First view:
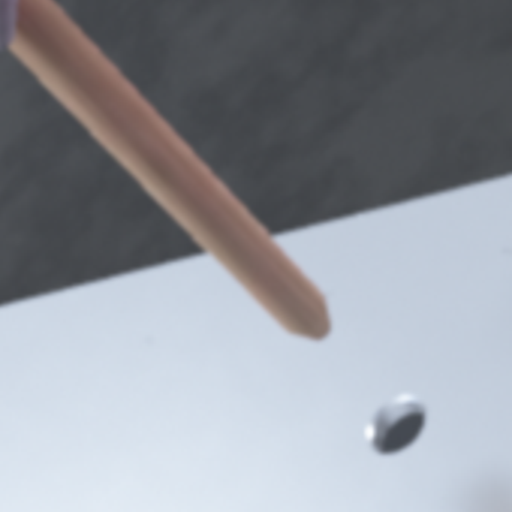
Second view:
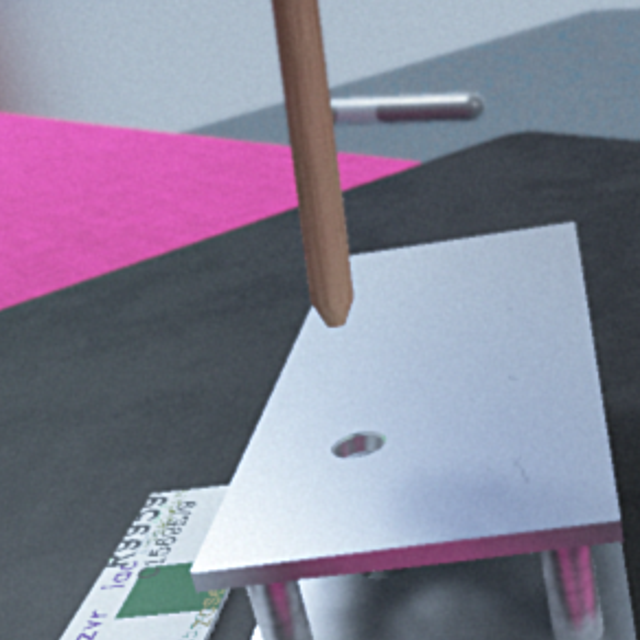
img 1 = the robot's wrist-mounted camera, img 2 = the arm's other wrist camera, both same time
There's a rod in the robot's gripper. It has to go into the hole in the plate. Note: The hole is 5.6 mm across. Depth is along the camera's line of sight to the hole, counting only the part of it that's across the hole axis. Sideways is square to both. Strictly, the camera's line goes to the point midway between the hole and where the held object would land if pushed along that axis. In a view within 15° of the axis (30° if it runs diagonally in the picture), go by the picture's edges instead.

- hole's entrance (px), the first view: (396, 425)
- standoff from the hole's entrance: 14 mm
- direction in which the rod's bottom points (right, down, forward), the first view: [0.63, 0.49, 0.60]
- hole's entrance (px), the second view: (358, 444)
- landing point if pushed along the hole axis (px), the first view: (403, 418)
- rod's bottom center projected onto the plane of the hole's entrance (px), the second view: (363, 446)

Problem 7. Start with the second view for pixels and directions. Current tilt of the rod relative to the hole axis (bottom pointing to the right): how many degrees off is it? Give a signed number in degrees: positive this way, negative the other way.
-5

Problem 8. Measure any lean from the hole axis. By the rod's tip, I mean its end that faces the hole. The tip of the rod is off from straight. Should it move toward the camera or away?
away
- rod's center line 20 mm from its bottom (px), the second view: (311, 130)
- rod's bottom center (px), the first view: (322, 331)

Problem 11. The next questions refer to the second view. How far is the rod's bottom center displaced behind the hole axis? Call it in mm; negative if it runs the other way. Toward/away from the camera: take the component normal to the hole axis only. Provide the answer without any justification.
-1
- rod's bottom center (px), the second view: (335, 324)
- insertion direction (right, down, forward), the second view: [0.17, 0.90, 0.39]
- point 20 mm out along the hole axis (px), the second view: (319, 272)
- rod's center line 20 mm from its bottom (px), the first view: (175, 176)
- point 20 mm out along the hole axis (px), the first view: (278, 301)
